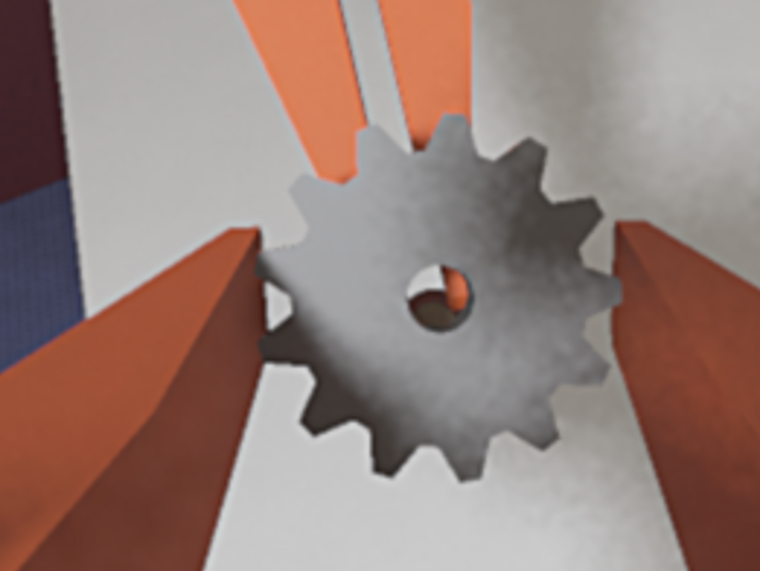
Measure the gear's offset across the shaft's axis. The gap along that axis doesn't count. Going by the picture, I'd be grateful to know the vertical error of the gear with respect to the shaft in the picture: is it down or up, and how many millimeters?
Up, 4.6 mm
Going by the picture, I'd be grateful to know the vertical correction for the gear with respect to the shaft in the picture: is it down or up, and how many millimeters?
Down, 4.6 mm
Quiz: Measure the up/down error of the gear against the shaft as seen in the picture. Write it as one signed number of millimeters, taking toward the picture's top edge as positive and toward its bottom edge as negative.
+4.6 mm
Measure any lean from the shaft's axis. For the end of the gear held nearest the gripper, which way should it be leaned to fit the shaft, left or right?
left
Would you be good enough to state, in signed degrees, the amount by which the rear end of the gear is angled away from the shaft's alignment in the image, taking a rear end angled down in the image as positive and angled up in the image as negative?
+5°
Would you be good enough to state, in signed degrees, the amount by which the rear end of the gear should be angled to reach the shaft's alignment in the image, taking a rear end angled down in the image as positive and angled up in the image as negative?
-5°
